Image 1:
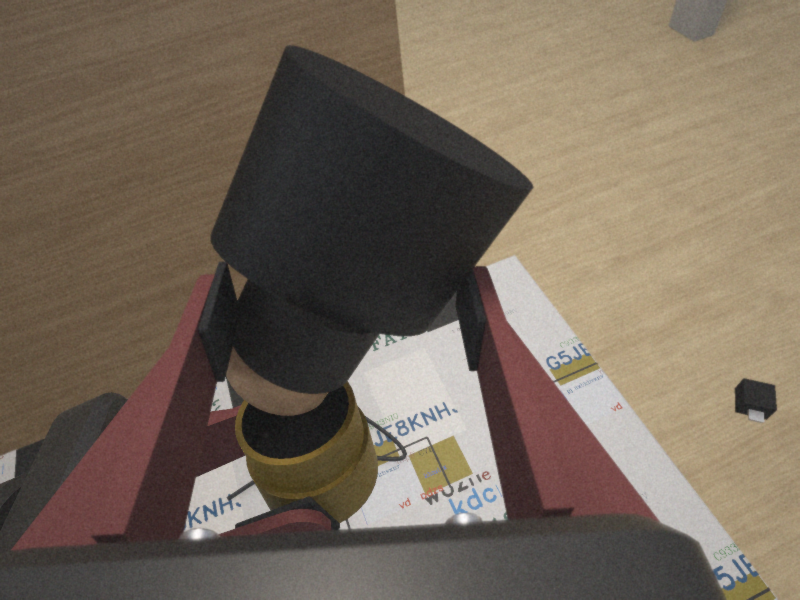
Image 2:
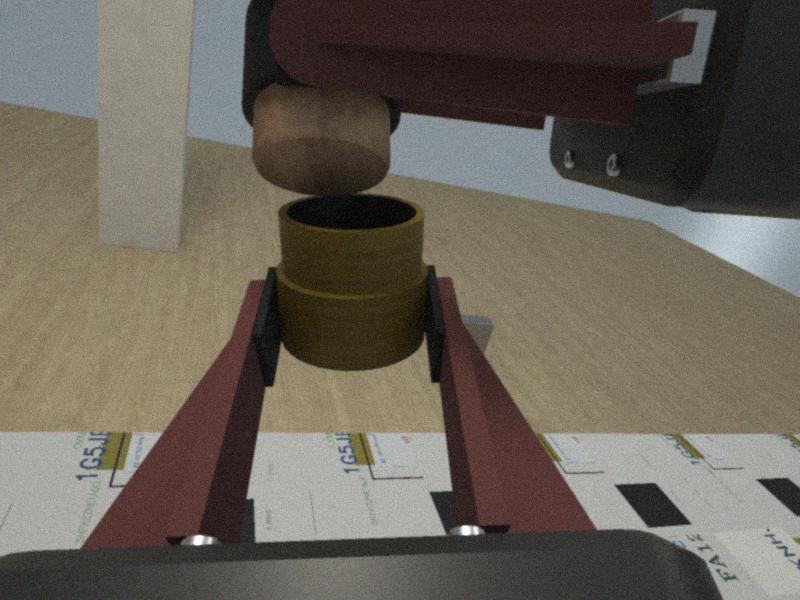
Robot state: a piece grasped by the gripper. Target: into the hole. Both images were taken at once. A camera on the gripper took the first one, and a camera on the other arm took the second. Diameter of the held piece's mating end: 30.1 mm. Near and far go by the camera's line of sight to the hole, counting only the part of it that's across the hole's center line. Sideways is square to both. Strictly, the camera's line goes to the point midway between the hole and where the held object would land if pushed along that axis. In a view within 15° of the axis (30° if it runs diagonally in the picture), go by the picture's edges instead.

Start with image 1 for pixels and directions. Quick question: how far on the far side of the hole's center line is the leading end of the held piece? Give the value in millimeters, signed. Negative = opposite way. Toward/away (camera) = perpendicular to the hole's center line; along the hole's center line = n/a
+6.9
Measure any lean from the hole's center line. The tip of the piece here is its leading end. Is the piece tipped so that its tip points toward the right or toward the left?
Its tip points toward the left.
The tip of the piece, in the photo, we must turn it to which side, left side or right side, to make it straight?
right
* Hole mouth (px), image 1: (295, 410)
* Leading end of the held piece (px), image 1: (276, 373)
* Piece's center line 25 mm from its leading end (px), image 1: (312, 309)
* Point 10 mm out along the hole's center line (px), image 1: (285, 387)
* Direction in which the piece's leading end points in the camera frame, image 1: [-0.49, 0.72, 0.49]
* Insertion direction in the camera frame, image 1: [0.12, 0.75, 0.65]
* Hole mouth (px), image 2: (352, 210)
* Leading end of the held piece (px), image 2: (322, 170)
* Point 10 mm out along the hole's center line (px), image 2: (351, 167)
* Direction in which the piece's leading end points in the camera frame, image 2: [0.02, 0.98, -0.20]
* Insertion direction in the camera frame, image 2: [-0.03, 0.91, 0.42]
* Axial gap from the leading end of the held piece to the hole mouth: 9.8 mm
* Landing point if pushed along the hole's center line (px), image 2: (324, 213)
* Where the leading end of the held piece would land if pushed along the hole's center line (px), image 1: (285, 395)
